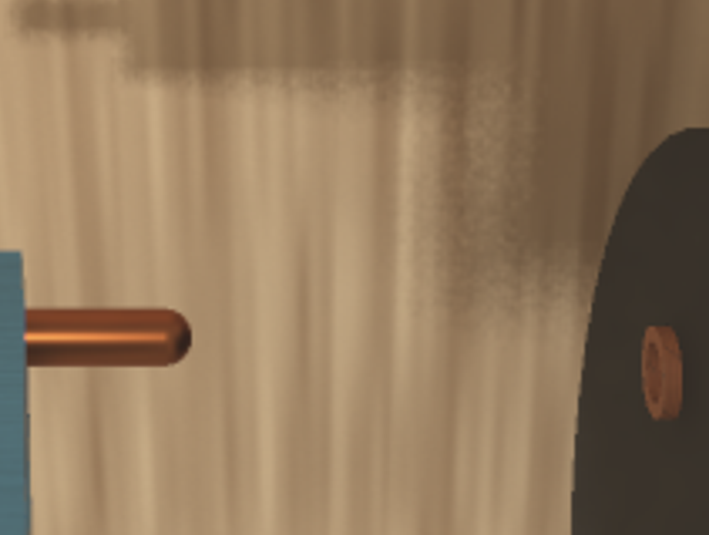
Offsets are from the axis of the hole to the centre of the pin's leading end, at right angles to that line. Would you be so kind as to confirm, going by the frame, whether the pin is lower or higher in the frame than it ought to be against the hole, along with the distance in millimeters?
Higher, 1.7 mm

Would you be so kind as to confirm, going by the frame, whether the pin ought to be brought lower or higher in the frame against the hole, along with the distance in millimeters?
Lower, 1.7 mm

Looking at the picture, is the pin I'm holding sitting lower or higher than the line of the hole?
higher
